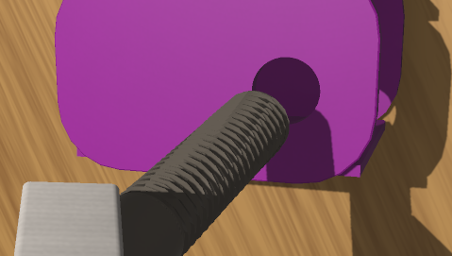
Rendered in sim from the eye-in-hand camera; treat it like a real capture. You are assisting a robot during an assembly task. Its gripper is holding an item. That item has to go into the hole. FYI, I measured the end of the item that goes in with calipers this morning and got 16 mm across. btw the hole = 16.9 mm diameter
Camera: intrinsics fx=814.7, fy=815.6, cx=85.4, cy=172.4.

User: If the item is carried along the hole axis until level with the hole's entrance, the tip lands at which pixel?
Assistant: (279, 103)
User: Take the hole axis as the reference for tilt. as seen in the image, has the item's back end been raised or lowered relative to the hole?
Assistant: it's been lowered.
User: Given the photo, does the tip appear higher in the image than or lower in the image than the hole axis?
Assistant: Lower
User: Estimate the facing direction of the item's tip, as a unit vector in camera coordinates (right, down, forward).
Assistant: [0.53, -0.41, 0.74]
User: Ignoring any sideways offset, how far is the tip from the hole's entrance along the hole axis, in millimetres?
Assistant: 23.4 mm
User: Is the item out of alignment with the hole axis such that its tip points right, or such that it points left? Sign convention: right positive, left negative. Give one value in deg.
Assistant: 7
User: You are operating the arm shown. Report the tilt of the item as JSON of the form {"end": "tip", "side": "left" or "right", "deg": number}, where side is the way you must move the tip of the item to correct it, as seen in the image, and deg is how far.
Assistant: {"end": "tip", "side": "left", "deg": 7}
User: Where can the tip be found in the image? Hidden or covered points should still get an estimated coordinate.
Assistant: (257, 122)
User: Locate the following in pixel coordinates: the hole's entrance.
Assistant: (285, 91)
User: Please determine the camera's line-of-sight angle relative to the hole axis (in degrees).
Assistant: 15 deg
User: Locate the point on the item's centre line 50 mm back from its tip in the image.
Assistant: (152, 223)
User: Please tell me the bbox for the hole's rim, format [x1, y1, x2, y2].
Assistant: [252, 57, 320, 124]
